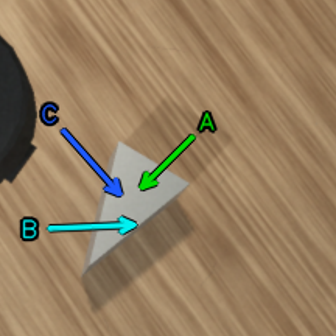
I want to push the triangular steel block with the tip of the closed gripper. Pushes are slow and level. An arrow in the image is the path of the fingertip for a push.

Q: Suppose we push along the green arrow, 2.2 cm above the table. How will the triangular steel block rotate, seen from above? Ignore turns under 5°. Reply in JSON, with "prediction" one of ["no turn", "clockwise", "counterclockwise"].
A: {"prediction": "no turn"}
